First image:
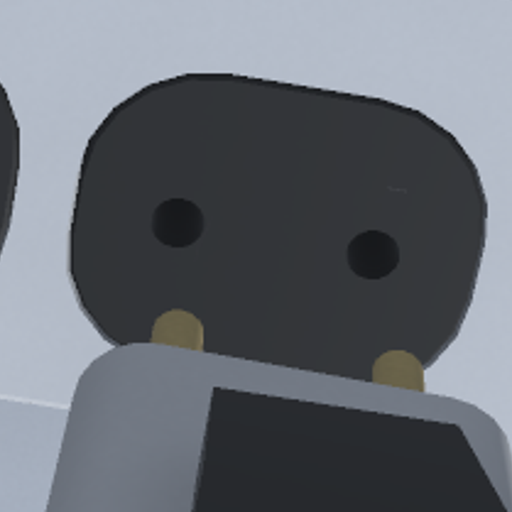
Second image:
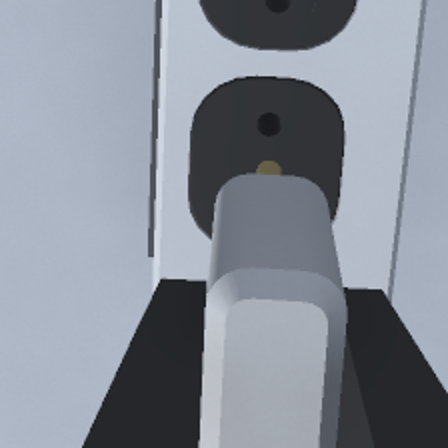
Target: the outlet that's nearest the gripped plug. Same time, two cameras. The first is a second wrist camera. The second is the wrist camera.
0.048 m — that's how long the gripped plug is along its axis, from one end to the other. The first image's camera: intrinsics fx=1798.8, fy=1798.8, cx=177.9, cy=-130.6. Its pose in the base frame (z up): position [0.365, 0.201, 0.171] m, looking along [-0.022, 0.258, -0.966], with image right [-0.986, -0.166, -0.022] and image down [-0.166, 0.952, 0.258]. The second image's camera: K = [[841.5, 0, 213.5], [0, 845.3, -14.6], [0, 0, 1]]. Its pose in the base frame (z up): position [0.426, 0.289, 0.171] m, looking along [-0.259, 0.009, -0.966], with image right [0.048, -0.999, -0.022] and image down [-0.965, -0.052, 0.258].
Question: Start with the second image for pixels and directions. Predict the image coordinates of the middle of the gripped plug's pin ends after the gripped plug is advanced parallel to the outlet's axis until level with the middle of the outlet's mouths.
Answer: (262, 170)
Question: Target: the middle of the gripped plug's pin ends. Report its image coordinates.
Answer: (265, 218)
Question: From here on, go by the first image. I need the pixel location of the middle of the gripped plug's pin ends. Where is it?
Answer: (287, 349)
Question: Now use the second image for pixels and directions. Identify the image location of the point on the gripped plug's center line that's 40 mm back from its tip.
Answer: (270, 358)
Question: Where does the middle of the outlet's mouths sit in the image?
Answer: (266, 167)
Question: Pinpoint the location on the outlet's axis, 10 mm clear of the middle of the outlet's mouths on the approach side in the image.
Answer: (268, 191)
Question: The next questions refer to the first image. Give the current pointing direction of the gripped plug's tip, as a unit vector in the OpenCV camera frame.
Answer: [0.08, -0.27, 0.96]
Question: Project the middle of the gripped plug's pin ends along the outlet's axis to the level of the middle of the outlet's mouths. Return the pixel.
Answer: (280, 247)
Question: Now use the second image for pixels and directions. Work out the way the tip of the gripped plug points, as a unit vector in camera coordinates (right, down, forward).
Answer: [0.05, -0.21, 0.98]
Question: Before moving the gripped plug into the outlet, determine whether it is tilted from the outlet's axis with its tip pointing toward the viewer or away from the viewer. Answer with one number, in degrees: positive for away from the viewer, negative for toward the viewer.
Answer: 3
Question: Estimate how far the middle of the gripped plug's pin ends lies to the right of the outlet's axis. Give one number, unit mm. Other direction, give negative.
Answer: -0.8
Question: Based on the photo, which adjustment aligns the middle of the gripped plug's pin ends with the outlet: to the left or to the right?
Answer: Right
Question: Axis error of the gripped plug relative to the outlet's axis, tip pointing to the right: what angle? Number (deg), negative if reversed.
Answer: 1
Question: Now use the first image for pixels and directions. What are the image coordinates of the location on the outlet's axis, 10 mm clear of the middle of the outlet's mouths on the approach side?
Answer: (278, 289)
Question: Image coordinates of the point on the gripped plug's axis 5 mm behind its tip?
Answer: (286, 381)
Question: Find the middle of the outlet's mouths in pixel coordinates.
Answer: (275, 239)
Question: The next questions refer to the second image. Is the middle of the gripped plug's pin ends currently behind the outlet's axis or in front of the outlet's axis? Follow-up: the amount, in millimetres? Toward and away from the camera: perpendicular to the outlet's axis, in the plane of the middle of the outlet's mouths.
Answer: Behind, 0.5 mm
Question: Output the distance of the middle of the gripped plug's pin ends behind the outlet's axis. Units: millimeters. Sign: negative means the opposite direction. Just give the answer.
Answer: 0.5
